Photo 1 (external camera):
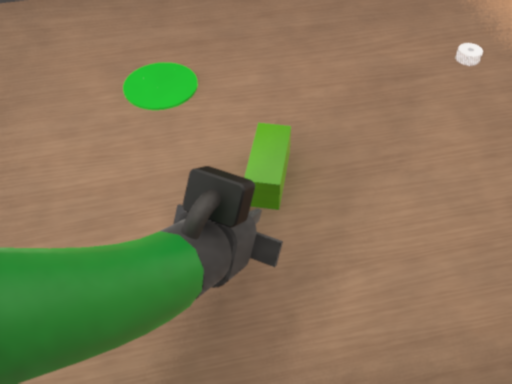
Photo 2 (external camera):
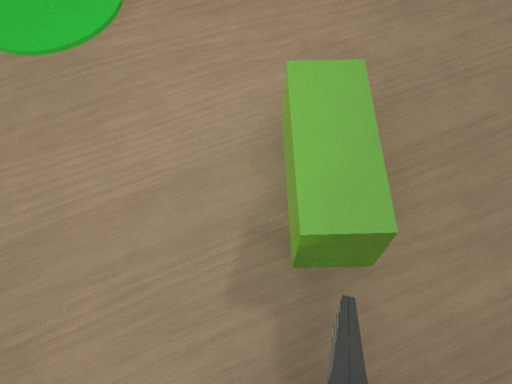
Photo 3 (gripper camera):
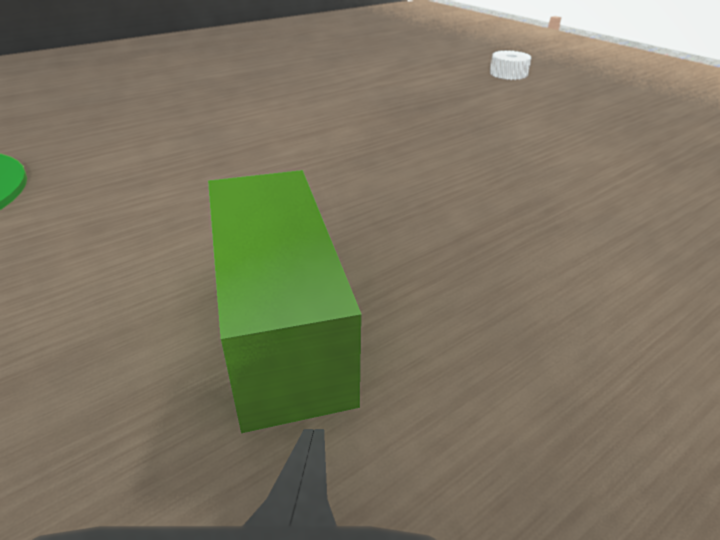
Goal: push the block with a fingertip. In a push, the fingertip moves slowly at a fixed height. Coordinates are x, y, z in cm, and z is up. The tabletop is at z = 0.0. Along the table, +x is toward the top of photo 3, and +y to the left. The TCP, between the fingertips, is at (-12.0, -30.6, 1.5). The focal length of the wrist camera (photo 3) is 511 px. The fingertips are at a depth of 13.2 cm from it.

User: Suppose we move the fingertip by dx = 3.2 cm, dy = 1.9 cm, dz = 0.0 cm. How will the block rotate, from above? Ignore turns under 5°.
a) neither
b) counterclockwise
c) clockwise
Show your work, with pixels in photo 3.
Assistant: The push goes from (314, 450) to (260, 357).
In photo 3, it goes mostly up.
The center of mass is at (276, 282). Projected to the push's height, it's at (277, 292).
The push's line passes left of the center of mass.
Pushing up, left of the center of mass, turns it clockwise.
Answer: c
